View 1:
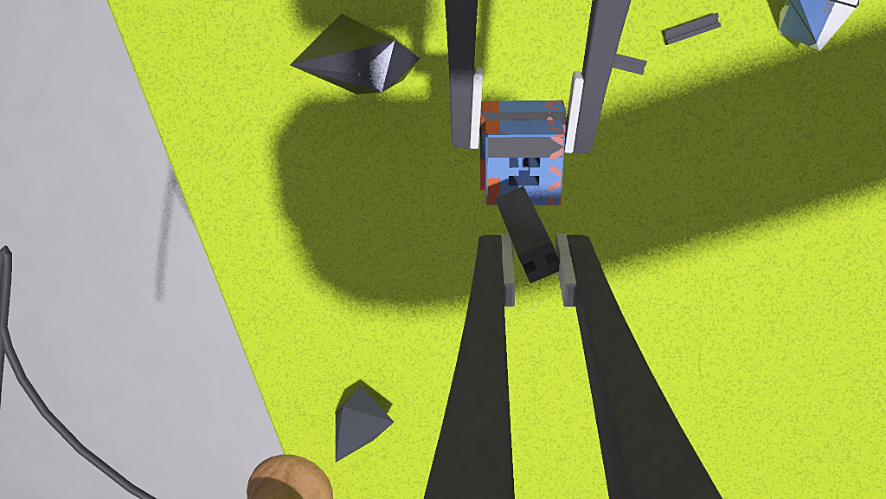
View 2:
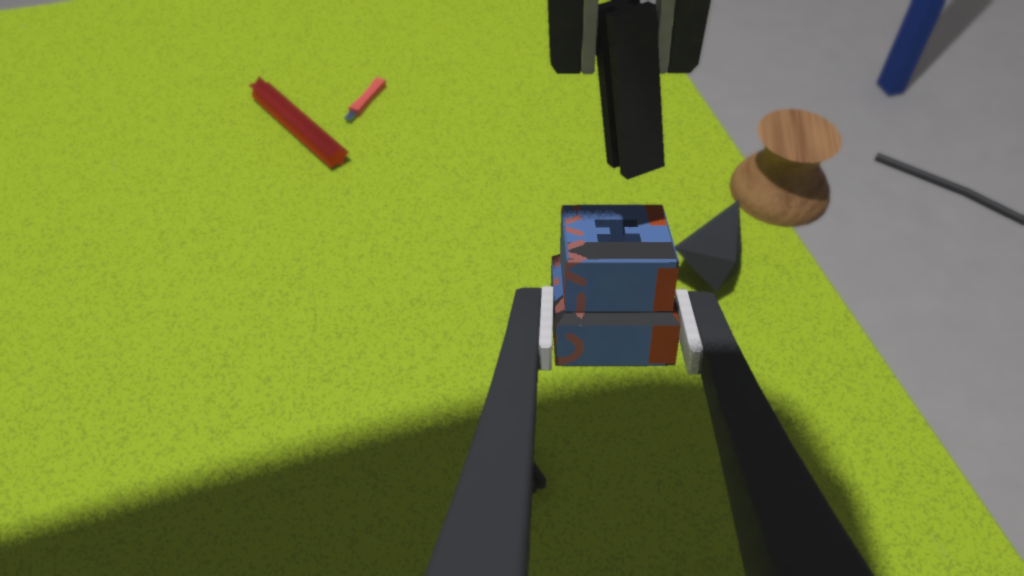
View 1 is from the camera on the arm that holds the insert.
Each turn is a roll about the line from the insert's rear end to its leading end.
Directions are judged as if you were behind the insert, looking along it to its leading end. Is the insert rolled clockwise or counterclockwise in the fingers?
counterclockwise
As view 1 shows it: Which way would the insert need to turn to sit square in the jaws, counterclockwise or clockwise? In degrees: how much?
clockwise, 23 degrees
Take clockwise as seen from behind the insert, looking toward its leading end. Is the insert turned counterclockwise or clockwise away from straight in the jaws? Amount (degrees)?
counterclockwise, 23 degrees
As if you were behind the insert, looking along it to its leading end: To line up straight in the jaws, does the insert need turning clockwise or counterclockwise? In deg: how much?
clockwise, 23 degrees
